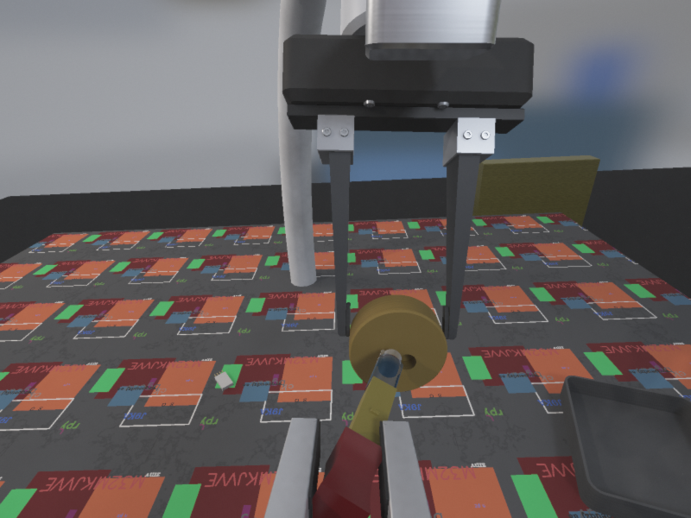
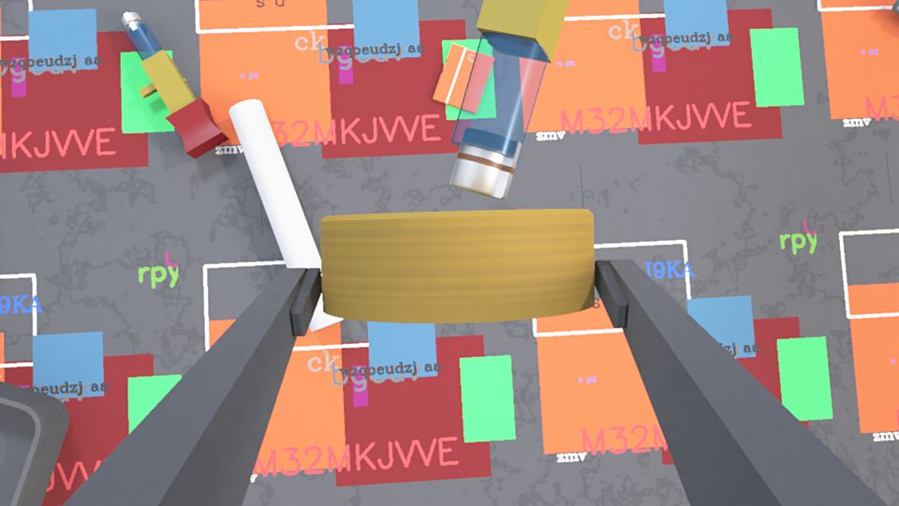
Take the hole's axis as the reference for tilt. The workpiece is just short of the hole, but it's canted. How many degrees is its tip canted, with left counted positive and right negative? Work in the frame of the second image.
+18°
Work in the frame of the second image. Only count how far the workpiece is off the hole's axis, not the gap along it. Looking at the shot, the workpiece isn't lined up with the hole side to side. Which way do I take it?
Left
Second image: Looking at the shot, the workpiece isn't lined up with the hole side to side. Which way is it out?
Right
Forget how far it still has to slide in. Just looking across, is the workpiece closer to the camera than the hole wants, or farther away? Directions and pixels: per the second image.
closer
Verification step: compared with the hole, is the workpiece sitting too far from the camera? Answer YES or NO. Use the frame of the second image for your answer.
NO
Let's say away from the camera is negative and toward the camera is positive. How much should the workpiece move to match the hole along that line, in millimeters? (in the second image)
-6 mm
